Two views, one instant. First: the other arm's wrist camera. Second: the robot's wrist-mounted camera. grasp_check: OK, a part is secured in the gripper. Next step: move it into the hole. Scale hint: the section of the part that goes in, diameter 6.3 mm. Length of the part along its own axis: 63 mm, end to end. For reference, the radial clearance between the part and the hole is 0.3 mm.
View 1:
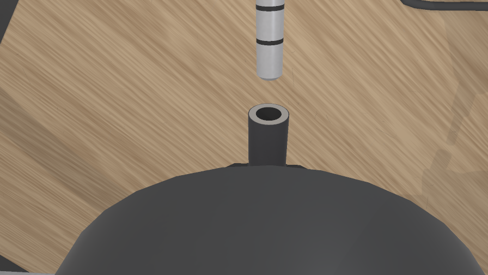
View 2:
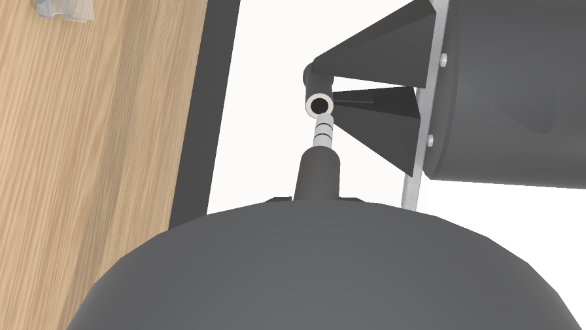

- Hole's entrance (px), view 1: (268, 113)
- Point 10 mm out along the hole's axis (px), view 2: (320, 117)
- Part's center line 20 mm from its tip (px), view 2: (322, 146)
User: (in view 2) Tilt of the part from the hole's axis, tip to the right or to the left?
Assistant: Right
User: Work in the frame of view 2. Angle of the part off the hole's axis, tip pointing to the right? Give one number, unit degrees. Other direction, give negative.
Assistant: 4.5
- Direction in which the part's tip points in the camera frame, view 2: [0.12, -0.53, 0.84]
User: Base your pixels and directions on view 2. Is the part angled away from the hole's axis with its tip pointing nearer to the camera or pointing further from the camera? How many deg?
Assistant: Nearer, 0.8°
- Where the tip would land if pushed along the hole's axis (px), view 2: (324, 106)
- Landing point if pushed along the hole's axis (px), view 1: (268, 117)
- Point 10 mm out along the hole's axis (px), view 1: (269, 80)
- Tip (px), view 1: (269, 77)
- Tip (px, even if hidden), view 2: (325, 119)
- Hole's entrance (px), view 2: (319, 106)
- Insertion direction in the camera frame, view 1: [0.02, 0.81, 0.58]
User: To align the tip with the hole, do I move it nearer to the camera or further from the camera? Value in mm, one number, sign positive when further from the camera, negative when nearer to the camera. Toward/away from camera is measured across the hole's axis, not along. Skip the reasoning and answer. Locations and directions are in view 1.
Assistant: 2
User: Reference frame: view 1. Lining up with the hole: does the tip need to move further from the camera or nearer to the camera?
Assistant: Further
